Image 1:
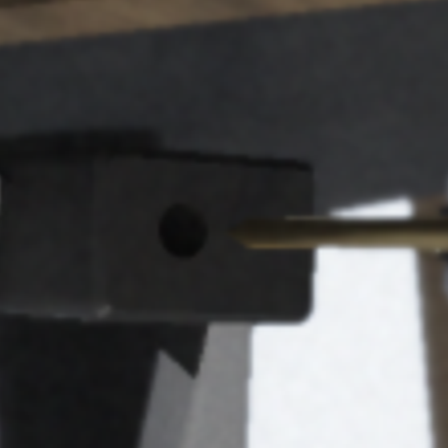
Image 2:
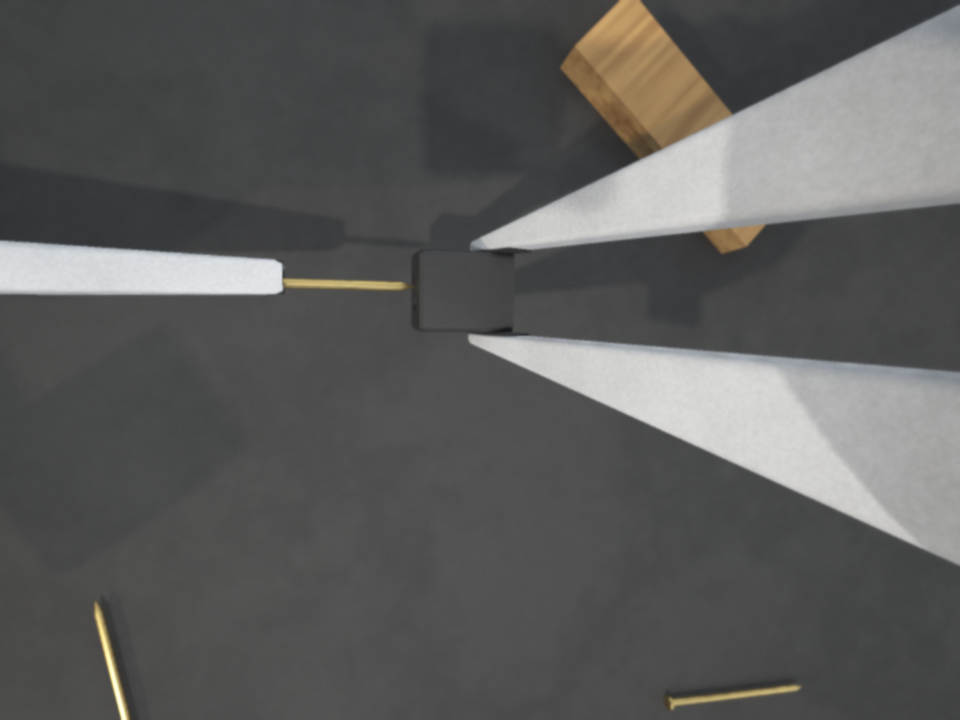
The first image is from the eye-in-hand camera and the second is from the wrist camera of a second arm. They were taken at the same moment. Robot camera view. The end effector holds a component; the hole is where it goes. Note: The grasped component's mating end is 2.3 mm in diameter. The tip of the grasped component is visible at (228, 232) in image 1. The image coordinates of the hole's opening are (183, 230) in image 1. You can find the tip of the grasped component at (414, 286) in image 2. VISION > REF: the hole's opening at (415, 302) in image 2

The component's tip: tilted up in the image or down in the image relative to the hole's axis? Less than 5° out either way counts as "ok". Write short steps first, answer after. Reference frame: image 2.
Tip at (414, 286)
30 mm back along its center line: (286, 283)
If it were straight, that would be at (286, 283)
The difference has a component of 0.0 px up in the image
At about 4.34 px/mm, that's 0.0 / 4.34 = 0.0 mm
Its rear end leans asin(0.0 / 30) = 0° that way
So: ok

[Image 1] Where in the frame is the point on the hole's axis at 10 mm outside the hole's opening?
(251, 231)

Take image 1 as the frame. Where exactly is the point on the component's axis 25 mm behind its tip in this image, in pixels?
(417, 233)

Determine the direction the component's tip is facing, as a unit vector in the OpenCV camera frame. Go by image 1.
[-0.61, -0.13, 0.78]

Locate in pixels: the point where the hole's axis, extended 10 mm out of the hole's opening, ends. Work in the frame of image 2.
(374, 301)

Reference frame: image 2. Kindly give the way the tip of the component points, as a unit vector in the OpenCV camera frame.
[0.96, -0.02, 0.29]

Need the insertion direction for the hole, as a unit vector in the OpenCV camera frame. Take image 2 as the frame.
[0.96, -0.02, 0.29]

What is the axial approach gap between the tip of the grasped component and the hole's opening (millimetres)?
0.1 mm

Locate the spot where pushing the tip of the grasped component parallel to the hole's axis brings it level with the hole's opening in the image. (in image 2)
(415, 286)

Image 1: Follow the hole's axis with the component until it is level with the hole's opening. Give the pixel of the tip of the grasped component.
(227, 232)

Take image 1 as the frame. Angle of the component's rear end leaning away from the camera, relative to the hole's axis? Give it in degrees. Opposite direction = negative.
0
